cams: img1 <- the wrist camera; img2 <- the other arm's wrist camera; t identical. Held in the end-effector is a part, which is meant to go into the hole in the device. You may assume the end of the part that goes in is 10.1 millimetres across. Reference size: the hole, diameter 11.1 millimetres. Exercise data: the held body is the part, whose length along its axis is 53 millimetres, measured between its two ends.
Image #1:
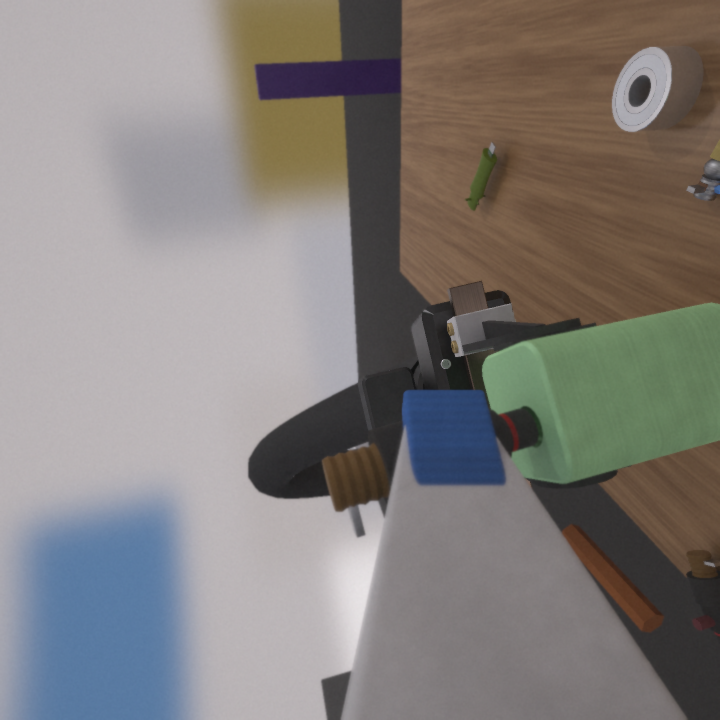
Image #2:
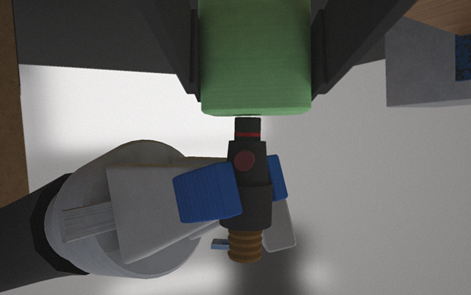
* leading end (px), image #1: (527, 426)
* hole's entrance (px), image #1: (529, 426)
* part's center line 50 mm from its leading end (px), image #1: (342, 481)
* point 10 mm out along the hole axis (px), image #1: (495, 435)
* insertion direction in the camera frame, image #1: [0.96, -0.19, 0.19]
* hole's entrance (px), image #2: (247, 114)
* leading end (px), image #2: (247, 117)
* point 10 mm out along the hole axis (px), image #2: (247, 141)
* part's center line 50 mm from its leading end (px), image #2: (244, 247)
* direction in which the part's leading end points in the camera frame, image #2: [0.02, -1.00, -0.05]
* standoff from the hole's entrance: 1.0 mm
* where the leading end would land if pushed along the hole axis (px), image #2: (247, 114)
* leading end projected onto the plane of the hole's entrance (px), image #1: (530, 425)

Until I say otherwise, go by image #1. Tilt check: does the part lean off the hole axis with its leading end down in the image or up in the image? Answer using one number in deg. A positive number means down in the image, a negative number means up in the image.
-2

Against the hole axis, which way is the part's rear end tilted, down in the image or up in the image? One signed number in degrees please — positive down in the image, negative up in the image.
+2

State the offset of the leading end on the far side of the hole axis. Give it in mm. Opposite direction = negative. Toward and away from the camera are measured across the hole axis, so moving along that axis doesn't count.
-0.3

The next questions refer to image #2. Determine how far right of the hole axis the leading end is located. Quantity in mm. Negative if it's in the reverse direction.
+0.2
